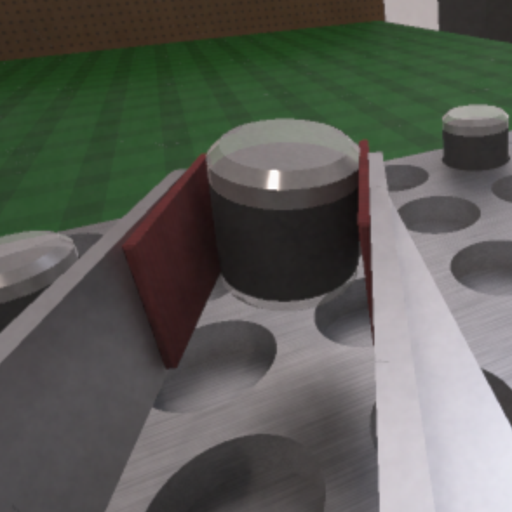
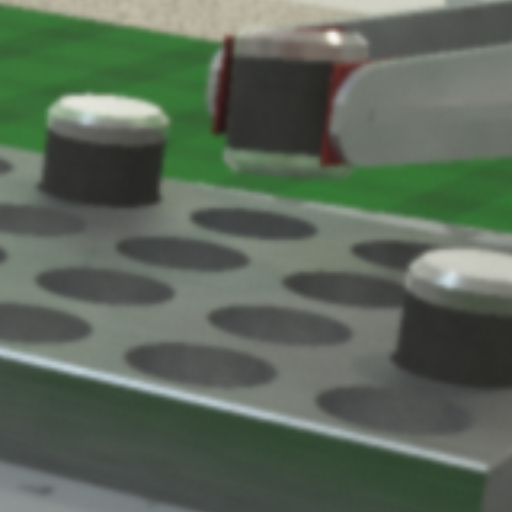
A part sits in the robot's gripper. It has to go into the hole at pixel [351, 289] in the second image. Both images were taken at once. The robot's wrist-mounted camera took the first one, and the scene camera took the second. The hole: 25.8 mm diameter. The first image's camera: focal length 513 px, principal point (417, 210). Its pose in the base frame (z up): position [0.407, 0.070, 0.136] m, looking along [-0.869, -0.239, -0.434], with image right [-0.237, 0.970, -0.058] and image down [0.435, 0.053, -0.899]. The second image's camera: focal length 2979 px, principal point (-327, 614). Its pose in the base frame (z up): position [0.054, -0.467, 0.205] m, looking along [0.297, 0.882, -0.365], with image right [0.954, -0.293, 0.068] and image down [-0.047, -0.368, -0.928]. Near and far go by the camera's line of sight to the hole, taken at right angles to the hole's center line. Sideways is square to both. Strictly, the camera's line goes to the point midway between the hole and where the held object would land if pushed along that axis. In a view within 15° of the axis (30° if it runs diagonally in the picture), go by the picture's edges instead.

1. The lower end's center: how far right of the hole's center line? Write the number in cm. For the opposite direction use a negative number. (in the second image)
-1.47
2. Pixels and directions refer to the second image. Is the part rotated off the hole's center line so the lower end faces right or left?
Right
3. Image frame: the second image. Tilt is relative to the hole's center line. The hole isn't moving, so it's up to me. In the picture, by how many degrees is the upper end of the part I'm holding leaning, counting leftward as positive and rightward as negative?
3°
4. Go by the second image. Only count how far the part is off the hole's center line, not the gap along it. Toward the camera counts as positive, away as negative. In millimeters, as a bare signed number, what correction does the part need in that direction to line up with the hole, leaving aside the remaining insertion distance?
11.7
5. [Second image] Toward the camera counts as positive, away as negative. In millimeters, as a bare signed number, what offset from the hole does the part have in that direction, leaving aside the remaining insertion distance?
-11.7
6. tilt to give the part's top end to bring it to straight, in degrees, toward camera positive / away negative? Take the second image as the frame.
+9°
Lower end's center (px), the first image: (292, 274)
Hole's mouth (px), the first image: (210, 361)
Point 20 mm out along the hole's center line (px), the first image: (184, 276)
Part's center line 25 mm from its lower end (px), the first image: (287, 151)
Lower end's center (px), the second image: (288, 173)
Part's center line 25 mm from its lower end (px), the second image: (302, 38)
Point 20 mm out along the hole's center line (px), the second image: (368, 184)
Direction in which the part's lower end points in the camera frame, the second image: [-0.06, 0.98, 0.20]
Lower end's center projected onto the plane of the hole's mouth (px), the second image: (274, 265)
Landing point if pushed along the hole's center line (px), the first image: (306, 348)
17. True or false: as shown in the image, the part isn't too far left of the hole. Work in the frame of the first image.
True
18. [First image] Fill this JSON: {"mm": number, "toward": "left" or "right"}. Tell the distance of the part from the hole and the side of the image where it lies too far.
{"mm": 18.0, "toward": "right"}
